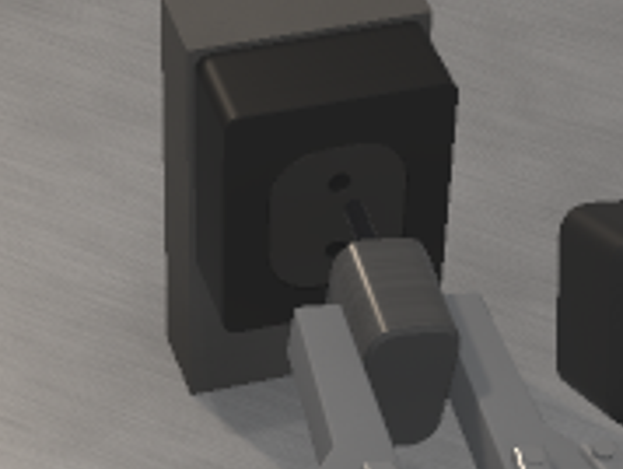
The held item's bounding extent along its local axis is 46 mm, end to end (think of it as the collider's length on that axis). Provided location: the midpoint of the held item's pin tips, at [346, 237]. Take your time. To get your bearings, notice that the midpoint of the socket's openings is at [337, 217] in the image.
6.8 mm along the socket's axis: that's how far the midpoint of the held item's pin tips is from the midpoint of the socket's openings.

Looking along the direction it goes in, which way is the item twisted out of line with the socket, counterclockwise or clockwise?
It's twisted 5.4° clockwise out of line.

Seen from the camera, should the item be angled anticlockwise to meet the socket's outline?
Yes

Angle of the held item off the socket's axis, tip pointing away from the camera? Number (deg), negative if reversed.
-1.5

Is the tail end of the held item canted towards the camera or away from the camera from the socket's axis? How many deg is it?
away, 1.5°

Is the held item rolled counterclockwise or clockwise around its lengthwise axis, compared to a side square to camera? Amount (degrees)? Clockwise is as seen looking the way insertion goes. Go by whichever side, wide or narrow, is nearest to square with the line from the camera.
clockwise, 23.2°

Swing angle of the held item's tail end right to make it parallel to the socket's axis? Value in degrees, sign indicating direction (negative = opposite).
3.7

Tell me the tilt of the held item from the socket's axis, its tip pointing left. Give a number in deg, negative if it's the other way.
-3.7

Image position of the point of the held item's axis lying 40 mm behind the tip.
[397, 371]

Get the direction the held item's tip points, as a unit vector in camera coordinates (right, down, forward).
[-0.29, -0.75, 0.60]

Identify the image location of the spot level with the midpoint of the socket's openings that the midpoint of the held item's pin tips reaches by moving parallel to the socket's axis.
[337, 217]

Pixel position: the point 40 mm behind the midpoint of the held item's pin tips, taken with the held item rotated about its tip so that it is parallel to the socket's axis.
[407, 362]
